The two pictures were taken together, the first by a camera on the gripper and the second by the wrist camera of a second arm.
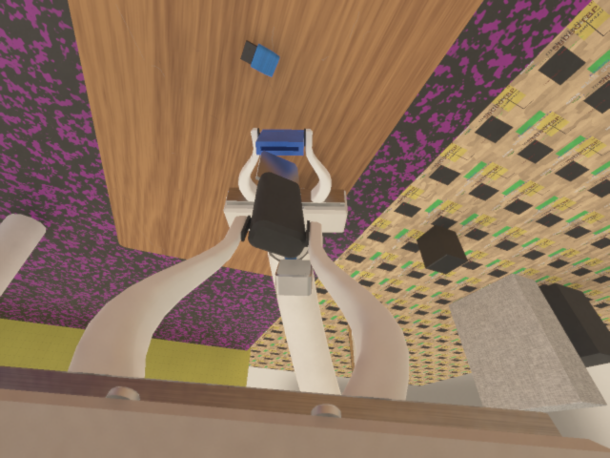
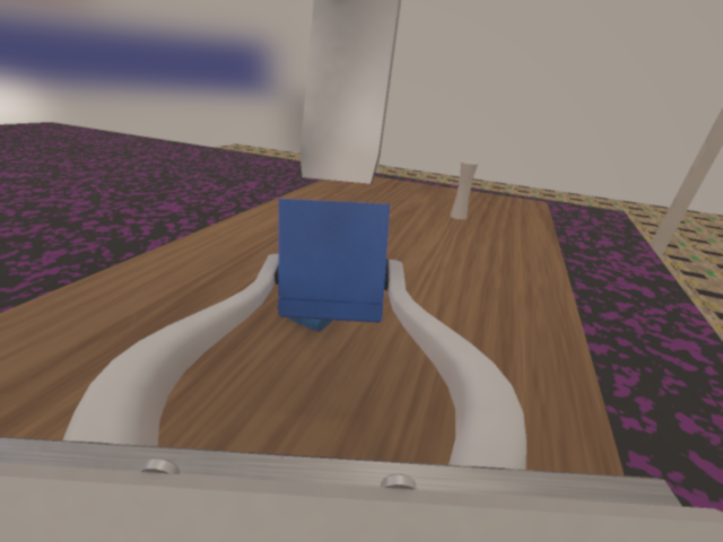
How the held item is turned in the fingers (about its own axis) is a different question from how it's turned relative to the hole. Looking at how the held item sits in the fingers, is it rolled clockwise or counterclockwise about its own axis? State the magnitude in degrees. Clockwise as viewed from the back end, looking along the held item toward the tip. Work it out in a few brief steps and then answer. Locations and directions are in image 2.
Across its tip, its midline runs from (303, 177) to (370, 183)
Square in the fingers, that would run from (297, 175) to (373, 185)
So it's rolled about 21° clockwise
Answer: 21 degrees clockwise

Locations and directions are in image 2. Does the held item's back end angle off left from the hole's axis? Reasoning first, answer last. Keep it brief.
Tip at (335, 180)
30 mm back along its center line: (347, 75)
If it were straight, that would be at (339, 75)
The difference has a component of 7.9 px right
At about 3.41 px/mm, that's 7.9 / 3.41 = 2.3 mm
Its back end leans asin(2.3 / 30) = 4° that way, so its tip points left
Answer: No

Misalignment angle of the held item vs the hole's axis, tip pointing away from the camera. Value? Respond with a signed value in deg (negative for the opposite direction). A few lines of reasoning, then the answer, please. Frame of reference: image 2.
Tip at (335, 180)
30 mm back along its center line: (347, 75)
If it were straight, that would be at (339, 75)
The difference has a component of 0.3 px toward the camera
At about 1.34 px/mm, that's 0.3 / 1.34 = 0.2 mm
Its back end leans asin(0.2 / 30) = 0° that way
Answer: 0

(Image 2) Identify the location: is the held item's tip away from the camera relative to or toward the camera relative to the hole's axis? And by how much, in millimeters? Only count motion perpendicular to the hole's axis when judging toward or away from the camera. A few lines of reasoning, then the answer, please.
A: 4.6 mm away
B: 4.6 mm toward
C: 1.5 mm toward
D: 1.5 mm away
Image 2: tip at (335, 180), hole at (335, 201)
Image 1: tip at (279, 157), hole at (279, 148)
Let g be the gap along the axis, d the offset away from image 2's camera, and s the offset to the right in image 2
s ≈ -0.3 mm
In image 2 it looks 6.4 mm out along the axis: 1.0 g - 0.02 d = 6.4
In image 1 it looks 6.0 mm out along the axis: 0.29 g - 0.88 d - 0.38 s = 6.0
Solving: g = 6.3 mm, d = -4.6 mm
Answer: B

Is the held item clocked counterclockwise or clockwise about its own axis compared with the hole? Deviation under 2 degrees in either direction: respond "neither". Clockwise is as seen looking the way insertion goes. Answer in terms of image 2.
Clockwise
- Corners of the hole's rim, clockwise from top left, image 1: (260, 146), (298, 146), (298, 151), (260, 150)
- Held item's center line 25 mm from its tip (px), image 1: (279, 169)
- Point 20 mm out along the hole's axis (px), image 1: (277, 157)
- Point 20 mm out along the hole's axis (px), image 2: (337, 137)
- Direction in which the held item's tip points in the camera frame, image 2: [-0.13, 0.97, 0.19]
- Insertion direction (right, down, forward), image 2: [-0.05, 0.98, 0.19]
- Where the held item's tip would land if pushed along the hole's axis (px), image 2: (334, 201)
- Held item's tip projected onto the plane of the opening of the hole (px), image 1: (280, 154)

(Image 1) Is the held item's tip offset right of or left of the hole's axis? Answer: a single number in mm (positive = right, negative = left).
1.5
